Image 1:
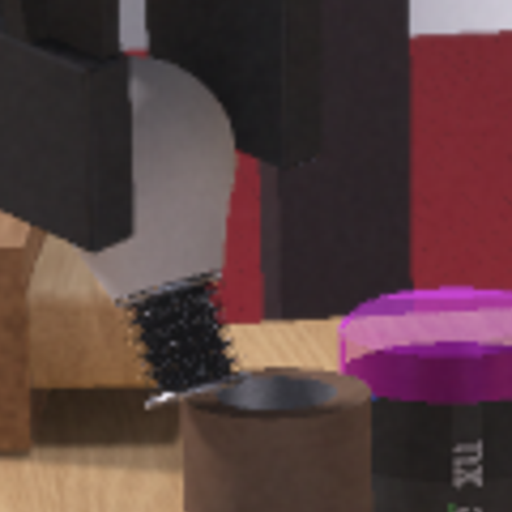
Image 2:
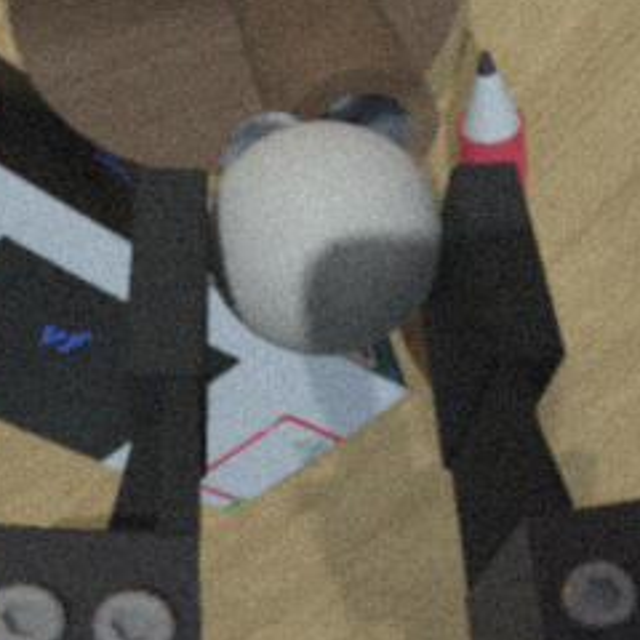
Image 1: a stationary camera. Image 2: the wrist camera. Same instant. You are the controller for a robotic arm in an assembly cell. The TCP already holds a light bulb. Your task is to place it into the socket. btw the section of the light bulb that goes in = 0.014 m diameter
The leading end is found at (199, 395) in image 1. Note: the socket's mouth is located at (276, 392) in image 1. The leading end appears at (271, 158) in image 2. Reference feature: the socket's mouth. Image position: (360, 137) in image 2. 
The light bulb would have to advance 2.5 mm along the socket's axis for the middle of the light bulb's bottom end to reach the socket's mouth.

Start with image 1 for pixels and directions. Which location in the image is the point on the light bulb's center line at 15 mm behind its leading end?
(165, 277)

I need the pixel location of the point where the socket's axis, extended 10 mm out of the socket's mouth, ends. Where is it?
(274, 315)

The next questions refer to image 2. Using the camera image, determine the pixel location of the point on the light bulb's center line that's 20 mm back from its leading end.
(303, 208)

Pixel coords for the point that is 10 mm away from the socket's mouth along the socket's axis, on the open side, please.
(379, 182)

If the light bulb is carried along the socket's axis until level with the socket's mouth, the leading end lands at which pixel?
(268, 147)

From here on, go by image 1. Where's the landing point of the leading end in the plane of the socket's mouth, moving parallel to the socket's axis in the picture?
(199, 414)

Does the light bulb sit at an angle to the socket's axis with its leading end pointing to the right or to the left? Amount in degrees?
14° right

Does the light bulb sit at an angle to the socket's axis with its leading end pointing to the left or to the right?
right

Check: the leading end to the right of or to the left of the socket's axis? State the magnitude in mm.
9.5 mm left

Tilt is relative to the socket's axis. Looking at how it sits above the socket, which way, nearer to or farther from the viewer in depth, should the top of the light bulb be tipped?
Toward the viewer

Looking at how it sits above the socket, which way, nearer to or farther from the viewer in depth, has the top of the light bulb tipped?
Away from the viewer

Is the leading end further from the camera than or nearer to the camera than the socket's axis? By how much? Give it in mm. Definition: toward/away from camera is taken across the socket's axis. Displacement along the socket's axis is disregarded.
9.0 mm nearer
